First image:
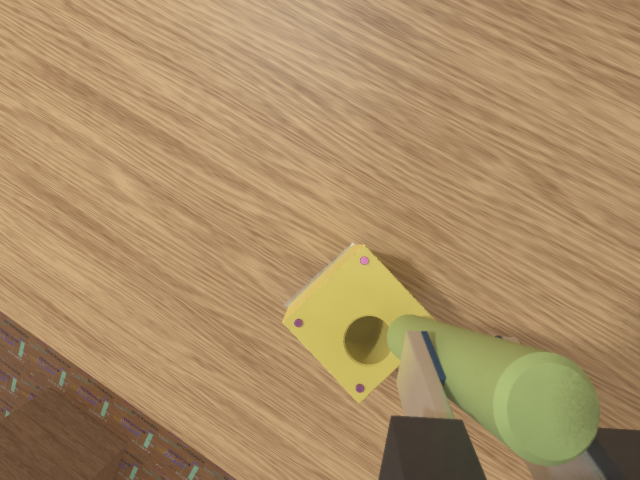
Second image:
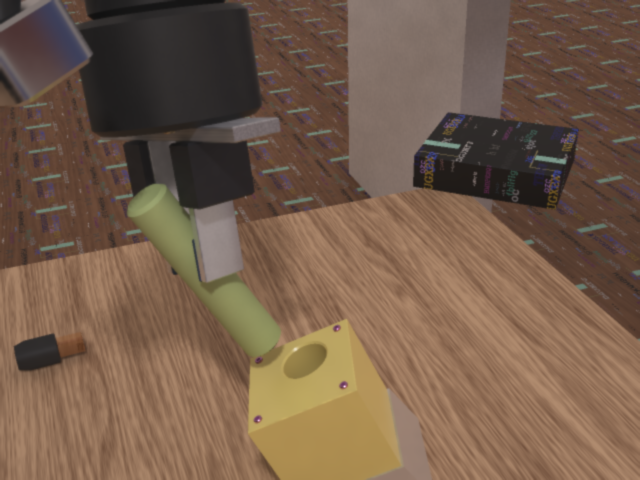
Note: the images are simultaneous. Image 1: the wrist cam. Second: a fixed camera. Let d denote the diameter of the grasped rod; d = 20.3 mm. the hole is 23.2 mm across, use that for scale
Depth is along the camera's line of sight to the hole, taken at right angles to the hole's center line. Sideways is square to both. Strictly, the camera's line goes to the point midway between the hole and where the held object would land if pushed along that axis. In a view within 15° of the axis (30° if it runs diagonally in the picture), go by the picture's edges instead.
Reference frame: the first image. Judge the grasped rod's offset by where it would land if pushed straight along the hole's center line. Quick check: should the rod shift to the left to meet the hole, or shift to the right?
It should shift to the left.
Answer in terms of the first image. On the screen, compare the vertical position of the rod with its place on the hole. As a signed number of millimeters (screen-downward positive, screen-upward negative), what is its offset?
-4.7 mm
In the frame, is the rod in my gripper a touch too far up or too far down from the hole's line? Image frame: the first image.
up
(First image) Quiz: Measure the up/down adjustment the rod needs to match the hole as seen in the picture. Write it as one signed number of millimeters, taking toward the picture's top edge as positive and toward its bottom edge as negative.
-4.7 mm
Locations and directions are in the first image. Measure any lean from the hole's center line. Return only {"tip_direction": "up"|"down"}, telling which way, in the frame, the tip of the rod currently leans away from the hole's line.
{"tip_direction": "down"}
